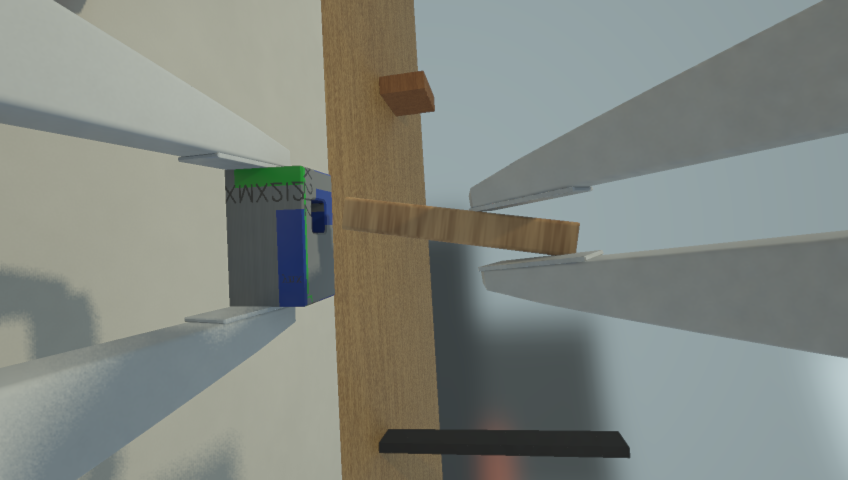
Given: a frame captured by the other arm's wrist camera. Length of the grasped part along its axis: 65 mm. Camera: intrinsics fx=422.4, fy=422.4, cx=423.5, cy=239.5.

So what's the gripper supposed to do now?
Swing the grasped part's back end 8° toward the top of the picture, pivoting on its tip. Shift the grasped part 1 mm toward the bottom of the picture and 2 mm toward the viewer. Then push it straight in.
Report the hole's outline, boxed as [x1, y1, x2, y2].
[311, 198, 326, 233]
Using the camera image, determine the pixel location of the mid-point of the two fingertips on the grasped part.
(485, 237)
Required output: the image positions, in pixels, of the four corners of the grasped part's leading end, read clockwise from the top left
(345, 196), (356, 198), (353, 229), (341, 229)
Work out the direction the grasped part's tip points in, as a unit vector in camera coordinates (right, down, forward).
[-0.98, -0.12, 0.18]
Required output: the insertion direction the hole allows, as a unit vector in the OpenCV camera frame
[-0.98, 0.03, 0.18]
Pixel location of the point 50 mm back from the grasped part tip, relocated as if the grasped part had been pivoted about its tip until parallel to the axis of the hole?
(519, 207)
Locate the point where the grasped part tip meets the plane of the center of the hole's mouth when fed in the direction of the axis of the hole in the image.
(321, 214)
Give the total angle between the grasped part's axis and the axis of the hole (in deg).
8°
